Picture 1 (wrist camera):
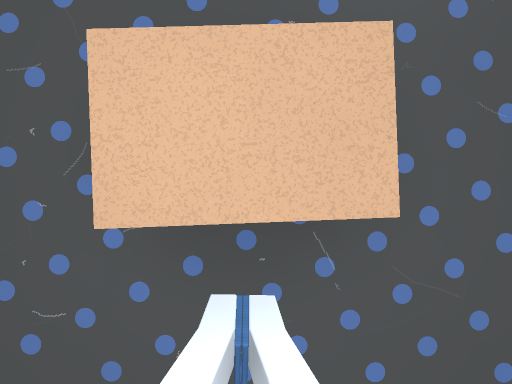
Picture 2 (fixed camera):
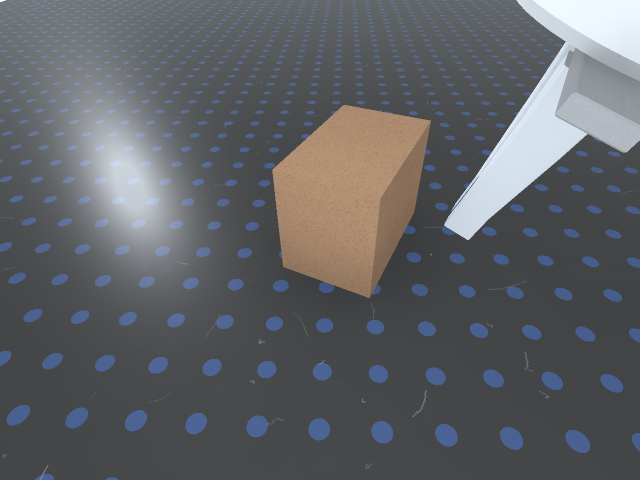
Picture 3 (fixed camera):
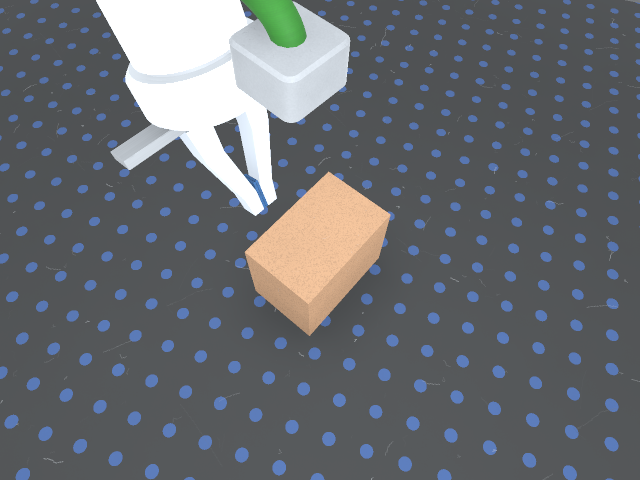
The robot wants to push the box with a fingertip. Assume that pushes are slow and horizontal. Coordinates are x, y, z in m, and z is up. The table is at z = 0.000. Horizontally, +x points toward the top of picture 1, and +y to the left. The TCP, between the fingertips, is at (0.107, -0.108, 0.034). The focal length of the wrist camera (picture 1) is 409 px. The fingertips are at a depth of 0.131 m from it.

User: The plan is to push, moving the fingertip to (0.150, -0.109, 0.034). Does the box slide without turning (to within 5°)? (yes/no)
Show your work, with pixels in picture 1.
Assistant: The push goes from (242, 312) to (246, 177).
In picture 1, it goes mostly up.
The center of mass is at (244, 139).
The push's line passes through the center of mass.
Pushing up, through the center of mass, slides it with almost no turn.
Answer: yes

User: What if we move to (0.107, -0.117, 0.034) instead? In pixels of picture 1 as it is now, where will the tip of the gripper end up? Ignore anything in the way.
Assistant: (269, 312)

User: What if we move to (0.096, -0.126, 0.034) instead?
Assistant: (298, 346)

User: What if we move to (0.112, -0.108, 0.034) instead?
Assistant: (242, 296)

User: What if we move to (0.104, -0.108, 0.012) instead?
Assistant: (242, 303)

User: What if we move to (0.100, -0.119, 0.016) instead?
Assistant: (273, 315)
